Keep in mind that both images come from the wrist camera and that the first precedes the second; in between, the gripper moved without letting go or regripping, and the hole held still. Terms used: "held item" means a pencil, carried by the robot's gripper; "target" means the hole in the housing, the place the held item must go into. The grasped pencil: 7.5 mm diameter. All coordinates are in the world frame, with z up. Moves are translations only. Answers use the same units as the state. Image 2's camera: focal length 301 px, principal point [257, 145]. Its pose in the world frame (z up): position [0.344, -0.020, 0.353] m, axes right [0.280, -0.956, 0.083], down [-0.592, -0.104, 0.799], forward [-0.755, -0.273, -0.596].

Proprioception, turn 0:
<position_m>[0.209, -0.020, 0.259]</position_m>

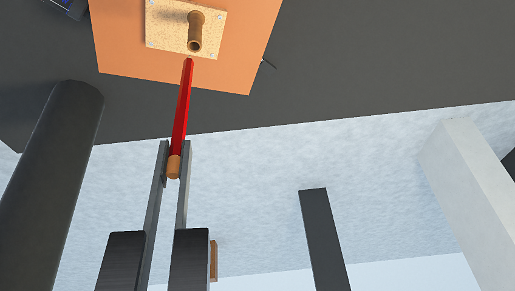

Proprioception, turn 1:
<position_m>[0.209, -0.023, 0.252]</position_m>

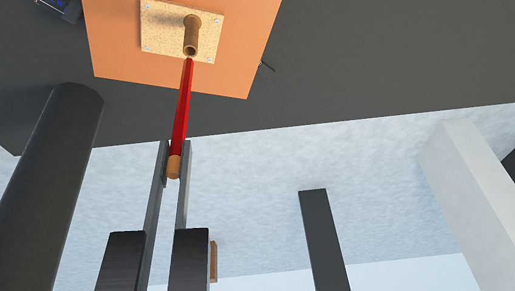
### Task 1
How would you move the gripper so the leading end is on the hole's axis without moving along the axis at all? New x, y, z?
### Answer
[0.209, -0.023, 0.252]

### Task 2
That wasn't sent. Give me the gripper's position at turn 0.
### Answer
[0.209, -0.020, 0.259]
